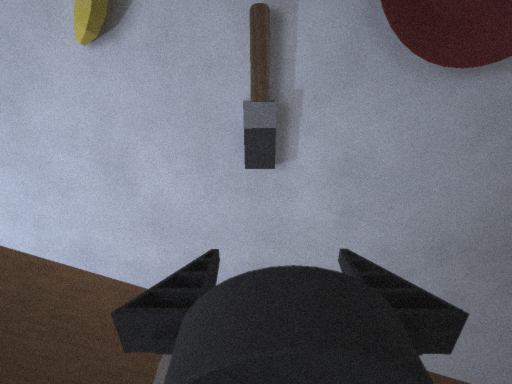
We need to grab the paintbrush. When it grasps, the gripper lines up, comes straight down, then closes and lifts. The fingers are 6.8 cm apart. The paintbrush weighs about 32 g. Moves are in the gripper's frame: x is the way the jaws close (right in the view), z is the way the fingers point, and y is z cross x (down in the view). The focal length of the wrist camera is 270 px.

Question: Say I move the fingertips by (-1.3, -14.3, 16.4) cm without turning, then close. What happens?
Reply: It's held firmly, and lifts cleanly.

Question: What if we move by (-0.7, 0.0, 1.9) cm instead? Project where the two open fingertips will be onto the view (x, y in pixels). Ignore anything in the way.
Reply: (211, 235) and (319, 235)

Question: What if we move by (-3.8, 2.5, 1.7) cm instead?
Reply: (169, 267) and (270, 267)

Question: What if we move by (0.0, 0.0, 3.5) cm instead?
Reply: (226, 222) and (325, 222)

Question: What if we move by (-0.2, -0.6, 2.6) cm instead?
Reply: (221, 221) and (326, 221)

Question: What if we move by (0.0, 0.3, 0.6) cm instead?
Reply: (221, 251) and (335, 251)

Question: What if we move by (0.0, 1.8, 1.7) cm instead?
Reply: (224, 259) and (328, 259)

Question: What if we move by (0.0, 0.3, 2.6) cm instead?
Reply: (225, 233) and (327, 232)

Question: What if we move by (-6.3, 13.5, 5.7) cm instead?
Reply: (173, 327) and (242, 327)
